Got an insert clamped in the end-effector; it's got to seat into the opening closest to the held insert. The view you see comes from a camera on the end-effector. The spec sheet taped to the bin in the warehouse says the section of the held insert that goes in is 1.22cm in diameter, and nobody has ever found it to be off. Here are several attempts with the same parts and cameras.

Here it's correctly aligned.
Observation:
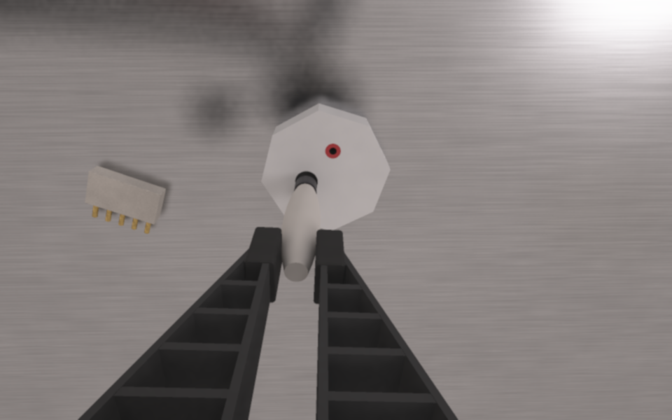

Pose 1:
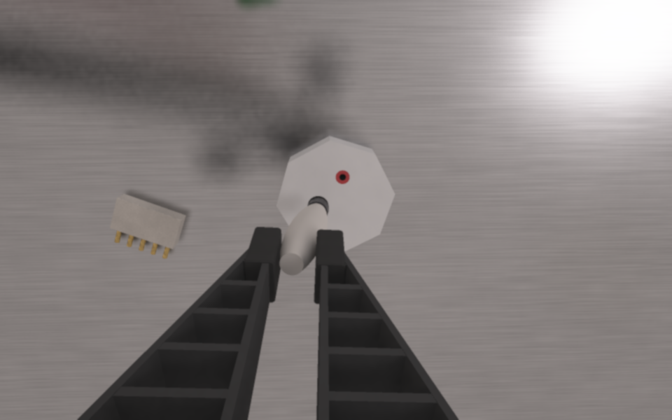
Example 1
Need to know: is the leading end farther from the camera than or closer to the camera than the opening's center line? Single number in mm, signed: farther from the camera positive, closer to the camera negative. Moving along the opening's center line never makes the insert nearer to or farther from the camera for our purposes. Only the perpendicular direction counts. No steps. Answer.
-4.8
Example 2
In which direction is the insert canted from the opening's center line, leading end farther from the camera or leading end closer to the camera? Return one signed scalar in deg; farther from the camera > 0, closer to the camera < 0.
+4
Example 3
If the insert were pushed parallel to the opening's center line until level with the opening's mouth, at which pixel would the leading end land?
(318, 198)
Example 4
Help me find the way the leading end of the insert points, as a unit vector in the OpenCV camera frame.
[0.09, -0.27, 0.96]

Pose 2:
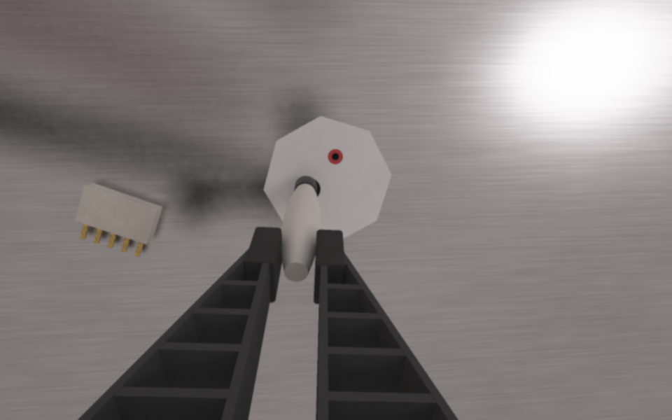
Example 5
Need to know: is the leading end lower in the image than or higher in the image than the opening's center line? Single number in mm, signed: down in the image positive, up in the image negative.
-2.8
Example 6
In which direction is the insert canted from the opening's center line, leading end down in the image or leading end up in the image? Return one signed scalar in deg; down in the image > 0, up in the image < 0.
-14
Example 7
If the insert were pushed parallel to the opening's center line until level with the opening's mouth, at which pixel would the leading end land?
(306, 184)
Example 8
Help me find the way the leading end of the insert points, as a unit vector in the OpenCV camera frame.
[-0.02, -0.47, 0.88]

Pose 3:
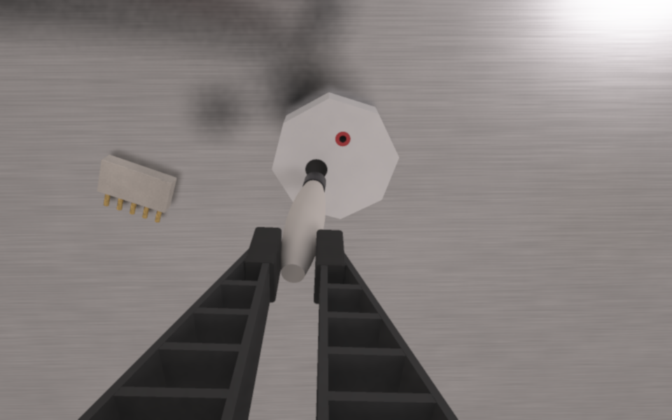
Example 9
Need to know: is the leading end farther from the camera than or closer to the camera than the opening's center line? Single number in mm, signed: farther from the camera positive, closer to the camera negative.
+2.5
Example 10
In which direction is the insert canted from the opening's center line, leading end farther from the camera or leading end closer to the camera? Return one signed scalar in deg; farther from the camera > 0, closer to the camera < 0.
-3
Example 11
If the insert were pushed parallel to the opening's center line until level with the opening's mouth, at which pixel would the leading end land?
(315, 173)
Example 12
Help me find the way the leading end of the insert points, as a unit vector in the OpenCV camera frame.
[0.06, -0.50, 0.86]

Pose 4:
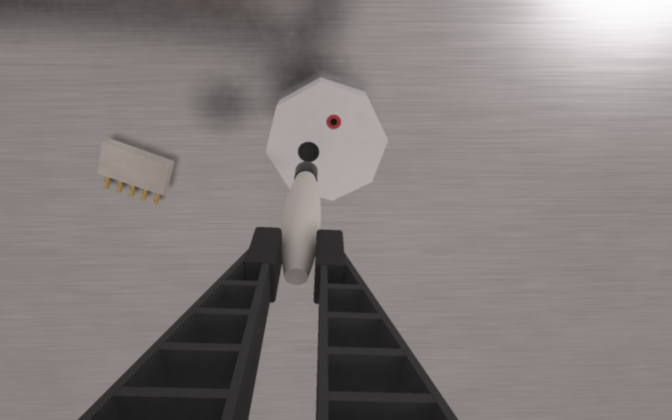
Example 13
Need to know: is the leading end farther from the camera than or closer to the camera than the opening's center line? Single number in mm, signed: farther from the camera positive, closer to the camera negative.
+2.0
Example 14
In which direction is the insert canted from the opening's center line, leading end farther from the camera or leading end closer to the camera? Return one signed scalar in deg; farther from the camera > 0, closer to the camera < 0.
-8
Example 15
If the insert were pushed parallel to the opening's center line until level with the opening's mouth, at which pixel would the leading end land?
(308, 155)
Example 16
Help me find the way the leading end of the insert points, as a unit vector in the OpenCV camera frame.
[-0.01, -0.59, 0.81]

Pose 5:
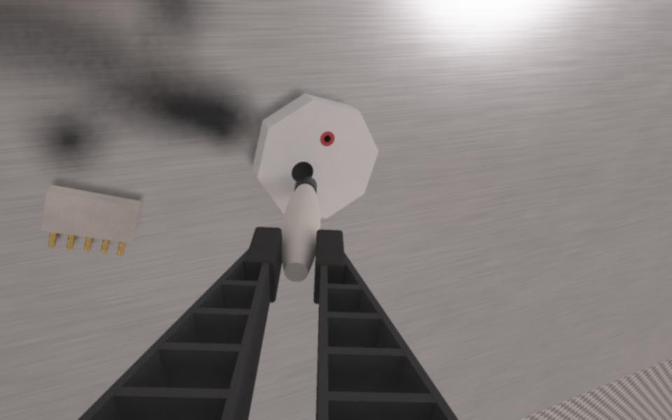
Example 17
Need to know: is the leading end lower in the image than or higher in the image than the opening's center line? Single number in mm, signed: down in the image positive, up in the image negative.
+4.6
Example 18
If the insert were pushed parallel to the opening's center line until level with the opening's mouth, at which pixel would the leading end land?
(302, 179)
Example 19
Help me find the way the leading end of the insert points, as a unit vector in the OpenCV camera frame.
[-0.02, -0.47, 0.88]

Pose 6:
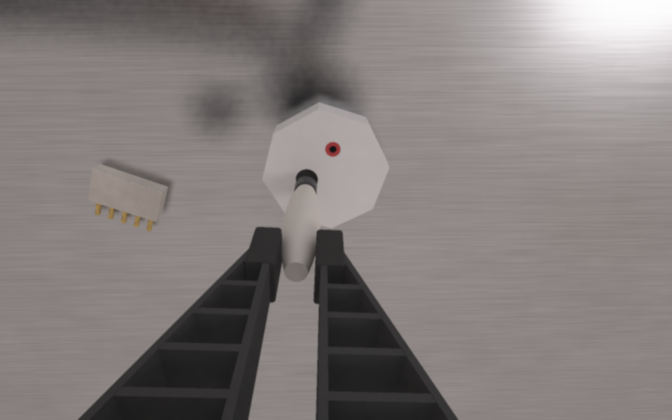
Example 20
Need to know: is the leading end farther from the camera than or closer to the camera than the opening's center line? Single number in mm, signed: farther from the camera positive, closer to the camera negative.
+0.2
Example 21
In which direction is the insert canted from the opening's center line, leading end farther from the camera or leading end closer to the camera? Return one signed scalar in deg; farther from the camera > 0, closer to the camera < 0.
0
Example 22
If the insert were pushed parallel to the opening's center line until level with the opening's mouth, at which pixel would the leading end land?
(306, 179)
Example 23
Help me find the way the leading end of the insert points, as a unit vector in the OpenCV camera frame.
[-0.02, -0.46, 0.89]

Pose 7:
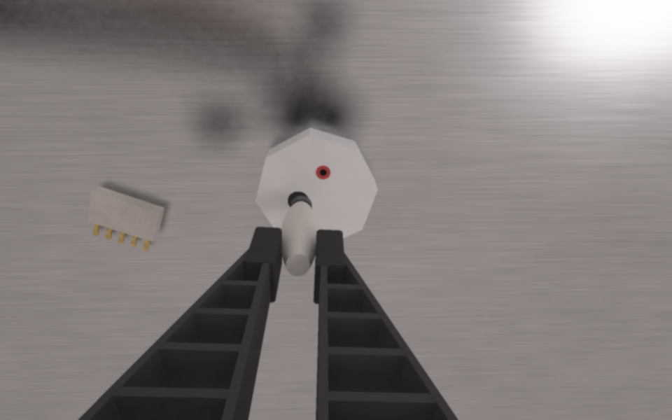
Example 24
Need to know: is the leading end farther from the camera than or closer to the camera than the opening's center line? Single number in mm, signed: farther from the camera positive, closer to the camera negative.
-2.9
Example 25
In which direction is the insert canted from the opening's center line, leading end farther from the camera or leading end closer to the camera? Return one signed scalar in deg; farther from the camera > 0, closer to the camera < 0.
+9
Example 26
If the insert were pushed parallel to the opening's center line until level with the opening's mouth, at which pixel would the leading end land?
(302, 197)
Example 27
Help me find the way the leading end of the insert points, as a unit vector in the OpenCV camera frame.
[-0.07, -0.29, 0.95]
